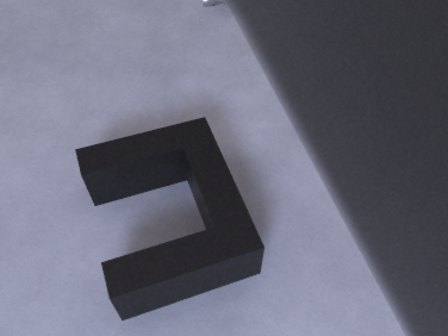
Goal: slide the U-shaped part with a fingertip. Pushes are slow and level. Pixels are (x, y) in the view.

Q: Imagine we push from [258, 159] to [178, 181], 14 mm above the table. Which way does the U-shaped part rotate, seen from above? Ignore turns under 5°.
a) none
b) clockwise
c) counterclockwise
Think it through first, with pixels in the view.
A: In the view, it goes mostly left.
The center of mass is at [180, 207].
The push's line passes above the center of mass.
Pushing left, above the center of mass, turns it counterclockwise.
Answer: c
